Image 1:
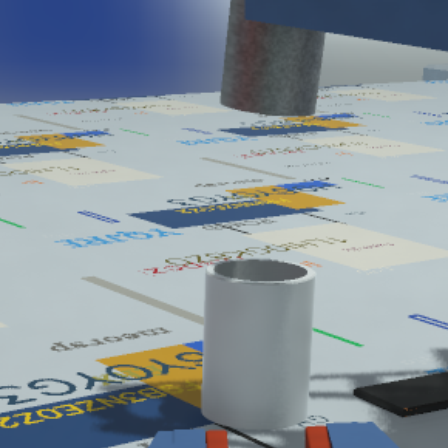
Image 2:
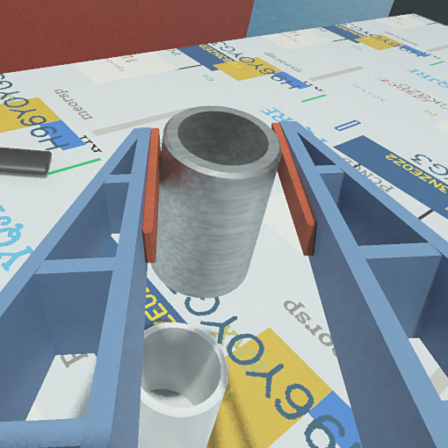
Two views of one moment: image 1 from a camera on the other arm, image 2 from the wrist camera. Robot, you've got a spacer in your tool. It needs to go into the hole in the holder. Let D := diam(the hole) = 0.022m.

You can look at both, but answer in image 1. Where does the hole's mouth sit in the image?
(260, 270)

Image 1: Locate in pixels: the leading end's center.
(267, 107)

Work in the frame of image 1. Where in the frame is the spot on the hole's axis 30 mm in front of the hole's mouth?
(265, 139)

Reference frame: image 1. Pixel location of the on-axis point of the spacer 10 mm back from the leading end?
(272, 61)

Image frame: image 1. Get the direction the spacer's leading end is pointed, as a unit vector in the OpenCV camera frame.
[-0.10, 0.92, 0.38]

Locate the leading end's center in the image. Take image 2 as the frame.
(199, 255)

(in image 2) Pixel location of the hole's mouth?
(177, 364)

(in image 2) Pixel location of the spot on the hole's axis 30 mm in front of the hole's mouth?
(198, 280)

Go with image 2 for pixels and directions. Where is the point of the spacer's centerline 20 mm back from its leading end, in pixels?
(213, 184)

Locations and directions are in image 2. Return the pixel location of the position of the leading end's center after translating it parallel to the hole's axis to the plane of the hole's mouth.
(173, 364)

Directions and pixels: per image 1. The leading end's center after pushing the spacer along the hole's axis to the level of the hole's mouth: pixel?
(260, 271)

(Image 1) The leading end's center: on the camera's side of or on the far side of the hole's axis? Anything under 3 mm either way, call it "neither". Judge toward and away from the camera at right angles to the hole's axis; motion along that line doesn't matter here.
neither

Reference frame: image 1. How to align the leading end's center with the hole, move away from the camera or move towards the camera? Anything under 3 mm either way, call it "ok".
ok

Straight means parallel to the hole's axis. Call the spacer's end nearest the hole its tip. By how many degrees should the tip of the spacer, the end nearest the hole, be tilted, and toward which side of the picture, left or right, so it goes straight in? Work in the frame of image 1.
4° to the right

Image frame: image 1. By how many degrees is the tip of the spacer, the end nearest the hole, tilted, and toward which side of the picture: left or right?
4° to the left

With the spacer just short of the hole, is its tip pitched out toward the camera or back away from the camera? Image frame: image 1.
Back away from the camera

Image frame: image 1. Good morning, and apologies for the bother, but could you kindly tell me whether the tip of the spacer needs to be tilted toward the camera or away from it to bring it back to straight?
Toward

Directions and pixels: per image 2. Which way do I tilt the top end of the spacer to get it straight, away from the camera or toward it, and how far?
Away from the camera, 5 degrees

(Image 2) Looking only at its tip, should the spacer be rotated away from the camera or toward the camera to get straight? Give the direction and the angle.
Toward the camera, 5°
